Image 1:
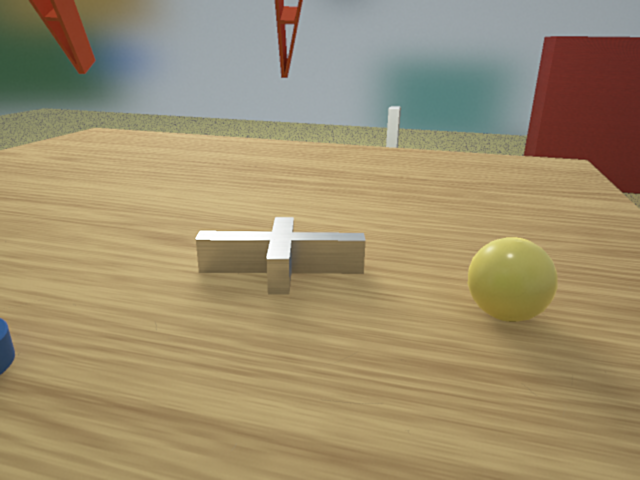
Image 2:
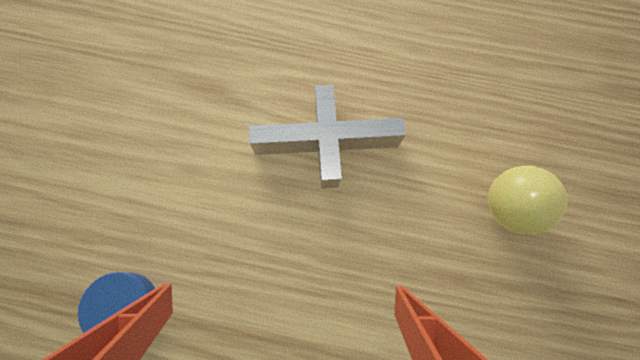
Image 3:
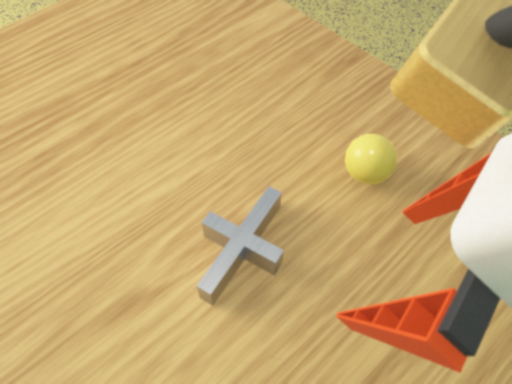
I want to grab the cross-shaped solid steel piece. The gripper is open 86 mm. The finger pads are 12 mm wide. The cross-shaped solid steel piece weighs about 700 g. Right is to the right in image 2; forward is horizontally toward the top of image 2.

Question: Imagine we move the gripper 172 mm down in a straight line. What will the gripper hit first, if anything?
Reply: The table
